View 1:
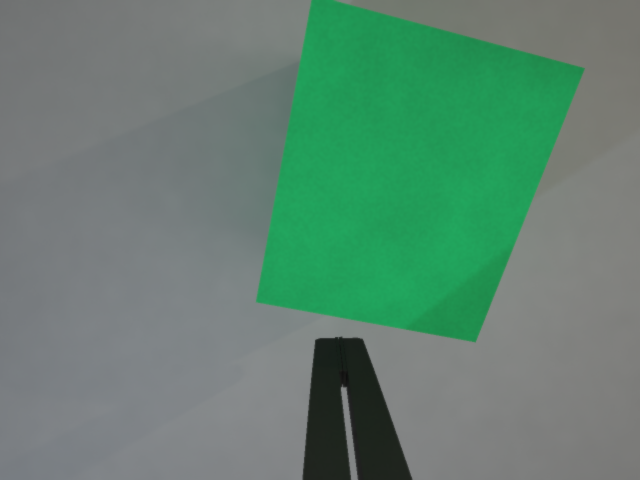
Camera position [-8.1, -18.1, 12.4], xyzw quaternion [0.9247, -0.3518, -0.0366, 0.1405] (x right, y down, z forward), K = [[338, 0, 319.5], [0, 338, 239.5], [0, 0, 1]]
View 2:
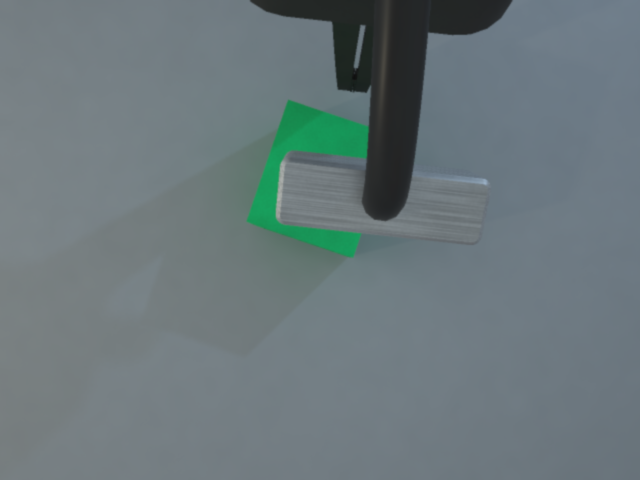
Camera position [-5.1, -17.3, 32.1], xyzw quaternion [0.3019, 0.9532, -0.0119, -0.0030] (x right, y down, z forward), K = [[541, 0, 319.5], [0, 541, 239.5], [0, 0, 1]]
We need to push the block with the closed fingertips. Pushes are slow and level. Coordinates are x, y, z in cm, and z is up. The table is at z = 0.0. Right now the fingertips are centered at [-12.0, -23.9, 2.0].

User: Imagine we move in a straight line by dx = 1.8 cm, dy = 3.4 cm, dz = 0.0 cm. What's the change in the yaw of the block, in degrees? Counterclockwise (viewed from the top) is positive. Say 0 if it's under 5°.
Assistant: -10

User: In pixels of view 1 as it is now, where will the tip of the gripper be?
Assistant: [312, 245]

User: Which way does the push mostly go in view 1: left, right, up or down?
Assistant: up

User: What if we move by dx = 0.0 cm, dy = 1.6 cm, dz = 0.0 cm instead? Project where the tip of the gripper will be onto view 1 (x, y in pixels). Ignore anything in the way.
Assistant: [307, 314]

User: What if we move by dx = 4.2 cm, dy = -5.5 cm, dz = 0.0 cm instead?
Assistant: [519, 372]

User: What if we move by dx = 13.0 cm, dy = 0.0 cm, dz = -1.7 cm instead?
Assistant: [629, 86]
